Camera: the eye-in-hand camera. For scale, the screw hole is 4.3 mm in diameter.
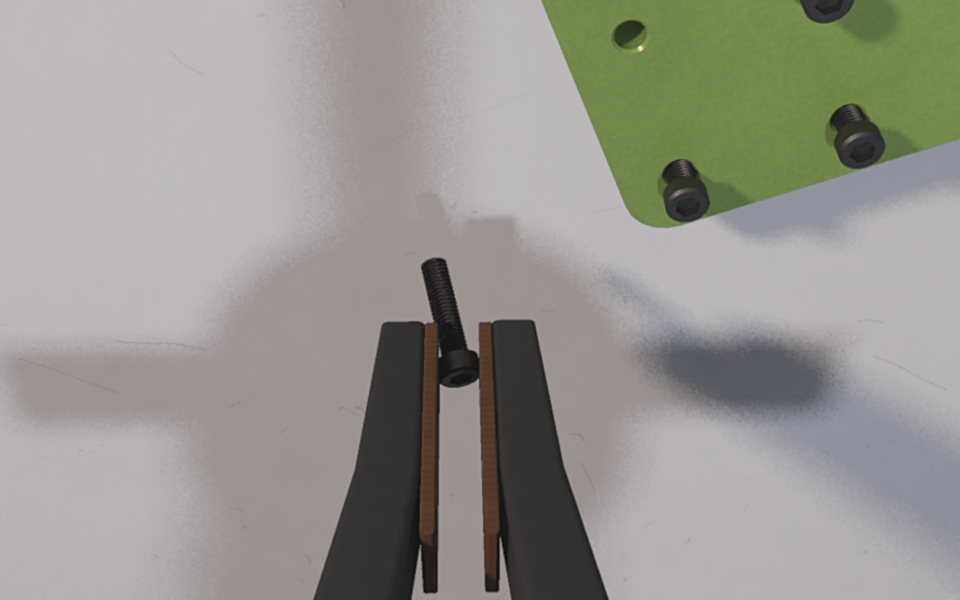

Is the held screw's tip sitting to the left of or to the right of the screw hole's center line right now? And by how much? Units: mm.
Left, 29.6 mm
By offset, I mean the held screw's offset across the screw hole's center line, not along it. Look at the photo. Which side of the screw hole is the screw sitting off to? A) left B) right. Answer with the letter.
A
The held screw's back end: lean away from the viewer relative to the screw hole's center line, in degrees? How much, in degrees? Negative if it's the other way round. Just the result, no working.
19
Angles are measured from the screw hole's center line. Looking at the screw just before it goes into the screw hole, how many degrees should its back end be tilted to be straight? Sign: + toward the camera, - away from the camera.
+19°
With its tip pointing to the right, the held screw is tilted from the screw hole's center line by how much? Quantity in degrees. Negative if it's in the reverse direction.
-10
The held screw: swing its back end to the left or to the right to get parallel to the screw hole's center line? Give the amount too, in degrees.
Left, 10°
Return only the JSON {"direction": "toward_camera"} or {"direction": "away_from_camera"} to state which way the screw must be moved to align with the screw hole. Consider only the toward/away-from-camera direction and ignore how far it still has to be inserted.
{"direction": "toward_camera"}
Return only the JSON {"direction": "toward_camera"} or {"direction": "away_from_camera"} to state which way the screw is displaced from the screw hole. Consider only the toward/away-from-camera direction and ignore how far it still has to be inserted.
{"direction": "away_from_camera"}
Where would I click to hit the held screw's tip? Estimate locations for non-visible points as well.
(433, 264)
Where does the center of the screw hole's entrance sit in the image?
(630, 36)
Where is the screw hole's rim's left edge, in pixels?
(614, 38)
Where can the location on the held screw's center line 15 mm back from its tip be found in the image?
(455, 354)
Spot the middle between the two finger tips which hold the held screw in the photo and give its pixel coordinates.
(458, 351)
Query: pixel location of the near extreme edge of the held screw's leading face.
(432, 257)
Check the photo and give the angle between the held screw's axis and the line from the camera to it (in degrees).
60°
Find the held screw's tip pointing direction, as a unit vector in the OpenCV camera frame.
[-0.22, -0.86, 0.47]
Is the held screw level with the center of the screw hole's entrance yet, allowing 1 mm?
No
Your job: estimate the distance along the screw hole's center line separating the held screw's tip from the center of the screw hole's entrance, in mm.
6.9 mm
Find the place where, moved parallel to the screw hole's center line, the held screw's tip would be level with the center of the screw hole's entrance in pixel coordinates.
(433, 233)
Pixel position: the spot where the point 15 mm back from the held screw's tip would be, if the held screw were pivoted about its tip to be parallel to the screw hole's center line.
(432, 337)
